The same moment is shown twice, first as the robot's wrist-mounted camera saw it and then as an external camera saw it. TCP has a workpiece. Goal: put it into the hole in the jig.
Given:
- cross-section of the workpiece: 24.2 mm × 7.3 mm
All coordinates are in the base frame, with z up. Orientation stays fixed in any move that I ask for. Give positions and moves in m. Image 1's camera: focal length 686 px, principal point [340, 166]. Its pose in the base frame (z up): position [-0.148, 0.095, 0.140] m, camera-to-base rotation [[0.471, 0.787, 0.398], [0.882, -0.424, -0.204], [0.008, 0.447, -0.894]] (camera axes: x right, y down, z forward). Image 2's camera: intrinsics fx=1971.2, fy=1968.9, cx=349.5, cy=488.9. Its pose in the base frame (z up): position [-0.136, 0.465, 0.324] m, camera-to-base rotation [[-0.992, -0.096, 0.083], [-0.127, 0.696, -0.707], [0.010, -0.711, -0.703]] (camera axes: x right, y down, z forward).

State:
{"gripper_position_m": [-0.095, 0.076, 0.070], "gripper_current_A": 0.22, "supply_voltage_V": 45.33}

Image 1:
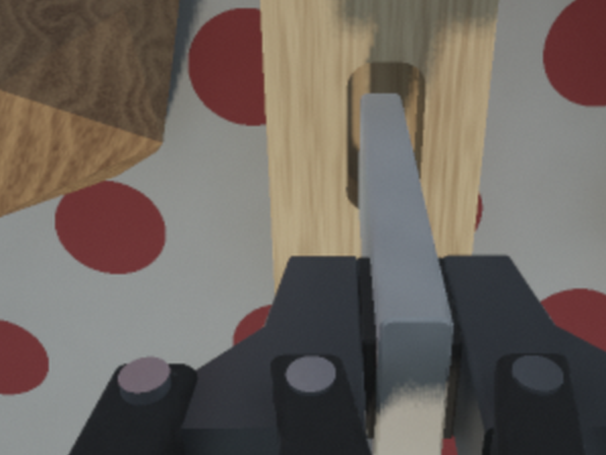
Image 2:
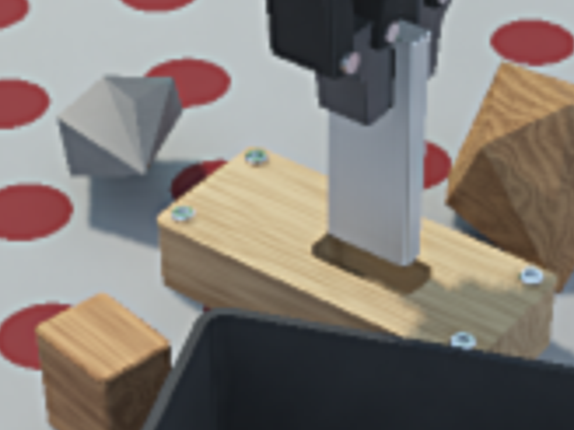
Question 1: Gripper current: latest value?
0.22 A

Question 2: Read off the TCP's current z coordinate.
0.070

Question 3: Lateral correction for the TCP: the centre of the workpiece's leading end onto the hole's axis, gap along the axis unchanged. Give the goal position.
[-0.095, 0.077, 0.070]

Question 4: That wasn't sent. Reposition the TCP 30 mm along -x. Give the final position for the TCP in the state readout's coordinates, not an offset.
[-0.125, 0.076, 0.070]
